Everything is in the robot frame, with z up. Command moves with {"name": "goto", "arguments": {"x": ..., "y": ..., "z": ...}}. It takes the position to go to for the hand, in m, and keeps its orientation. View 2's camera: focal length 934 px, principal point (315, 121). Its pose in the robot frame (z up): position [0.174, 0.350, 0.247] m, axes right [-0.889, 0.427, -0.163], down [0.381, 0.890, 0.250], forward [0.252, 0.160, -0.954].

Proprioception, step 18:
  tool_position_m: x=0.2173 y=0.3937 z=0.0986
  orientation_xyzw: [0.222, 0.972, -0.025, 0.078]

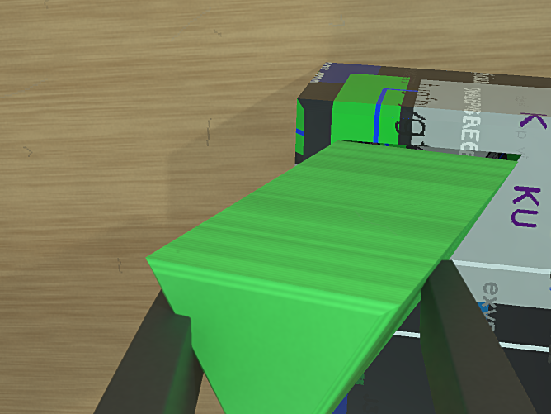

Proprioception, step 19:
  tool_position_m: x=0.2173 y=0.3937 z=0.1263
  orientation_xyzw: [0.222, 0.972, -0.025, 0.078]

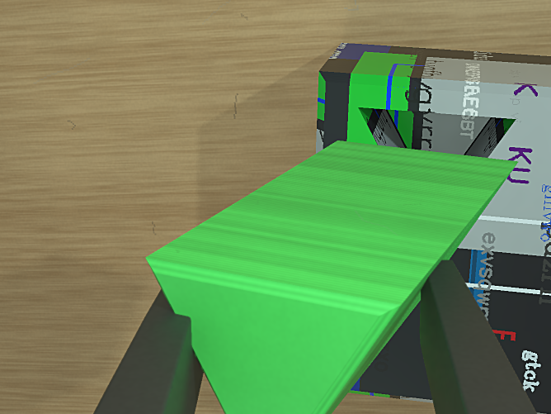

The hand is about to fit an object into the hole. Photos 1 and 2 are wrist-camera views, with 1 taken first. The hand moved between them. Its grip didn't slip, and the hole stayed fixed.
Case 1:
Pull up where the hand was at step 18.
x=0.2173 y=0.3937 z=0.0986

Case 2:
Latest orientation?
[0.222, 0.972, -0.025, 0.078]
